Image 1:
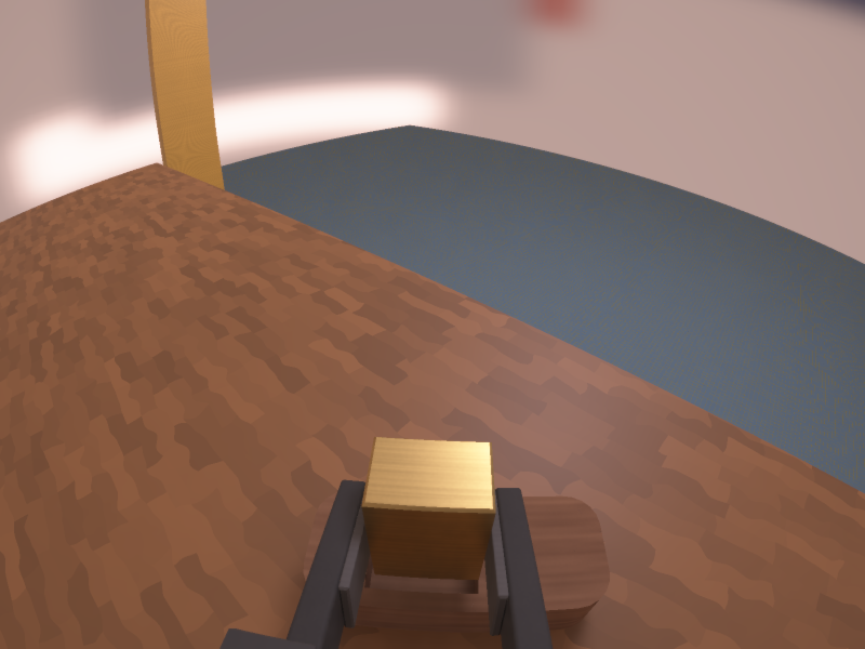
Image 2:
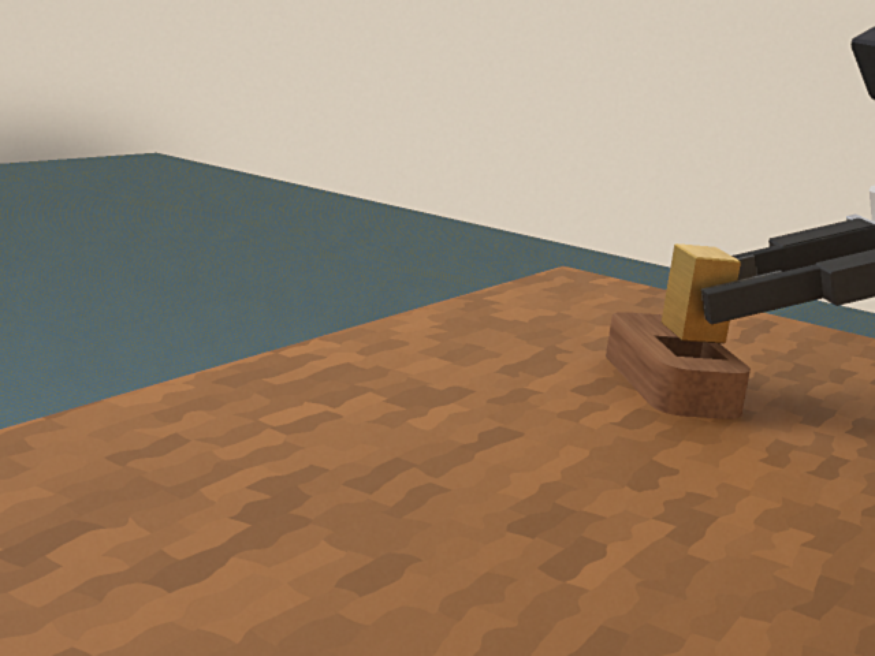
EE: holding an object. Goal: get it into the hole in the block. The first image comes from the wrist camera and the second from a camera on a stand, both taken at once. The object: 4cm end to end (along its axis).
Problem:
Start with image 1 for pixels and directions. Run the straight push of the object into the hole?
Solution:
Yes. It's lined up and straight, so push it straight in.
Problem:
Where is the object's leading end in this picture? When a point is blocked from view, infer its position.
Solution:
(428, 548)
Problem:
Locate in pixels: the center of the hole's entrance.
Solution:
(423, 555)
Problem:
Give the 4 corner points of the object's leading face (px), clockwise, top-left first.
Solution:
(384, 518), (475, 522), (475, 578), (377, 573)
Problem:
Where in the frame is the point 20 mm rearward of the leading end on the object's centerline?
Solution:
(429, 515)
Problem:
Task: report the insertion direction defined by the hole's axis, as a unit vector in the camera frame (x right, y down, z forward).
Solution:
[-0.02, 0.83, 0.56]
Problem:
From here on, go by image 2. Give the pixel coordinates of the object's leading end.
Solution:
(692, 333)
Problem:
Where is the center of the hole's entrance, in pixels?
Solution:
(690, 347)
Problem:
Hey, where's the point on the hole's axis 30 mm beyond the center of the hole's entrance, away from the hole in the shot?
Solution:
(701, 286)
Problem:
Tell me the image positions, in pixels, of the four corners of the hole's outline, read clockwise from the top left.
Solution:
(653, 335), (703, 339), (729, 360), (676, 356)
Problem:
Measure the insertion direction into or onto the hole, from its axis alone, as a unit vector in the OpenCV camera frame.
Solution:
[-0.12, 0.96, 0.26]
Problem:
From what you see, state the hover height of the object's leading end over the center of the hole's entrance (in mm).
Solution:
7 mm
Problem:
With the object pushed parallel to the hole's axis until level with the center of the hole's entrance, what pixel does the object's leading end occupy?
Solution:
(690, 346)
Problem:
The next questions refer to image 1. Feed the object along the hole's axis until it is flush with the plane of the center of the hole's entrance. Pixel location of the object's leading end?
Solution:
(428, 557)
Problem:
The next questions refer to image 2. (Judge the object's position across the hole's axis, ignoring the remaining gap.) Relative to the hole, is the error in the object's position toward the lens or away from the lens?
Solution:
Away from the lens
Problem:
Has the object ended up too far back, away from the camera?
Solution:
Yes
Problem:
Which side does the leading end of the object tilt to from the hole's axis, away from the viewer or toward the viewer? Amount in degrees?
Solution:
0°
